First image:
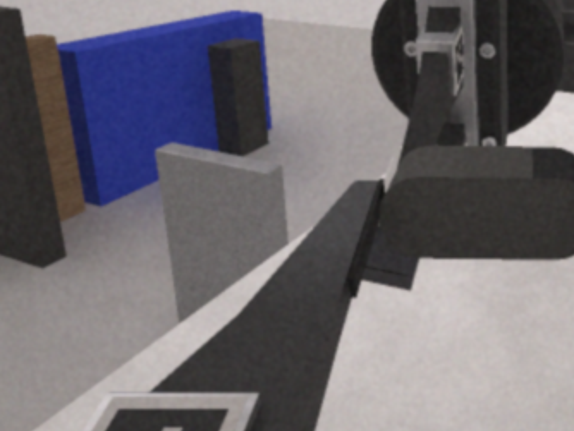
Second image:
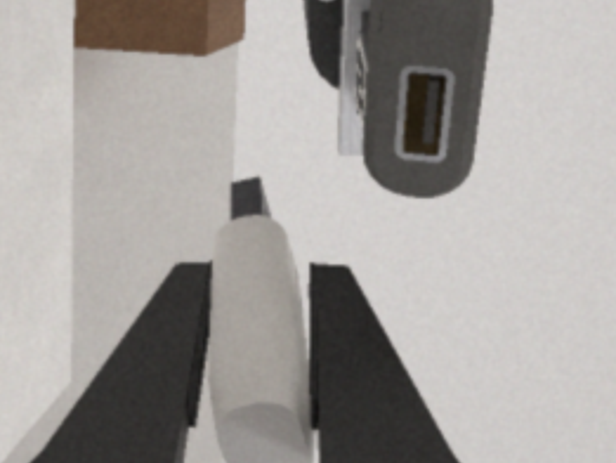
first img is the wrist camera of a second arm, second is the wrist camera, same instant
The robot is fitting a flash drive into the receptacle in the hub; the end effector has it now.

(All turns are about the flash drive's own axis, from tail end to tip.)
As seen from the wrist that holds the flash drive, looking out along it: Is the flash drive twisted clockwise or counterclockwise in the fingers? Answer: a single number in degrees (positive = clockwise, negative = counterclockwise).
-13
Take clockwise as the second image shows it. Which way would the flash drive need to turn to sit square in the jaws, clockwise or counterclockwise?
clockwise
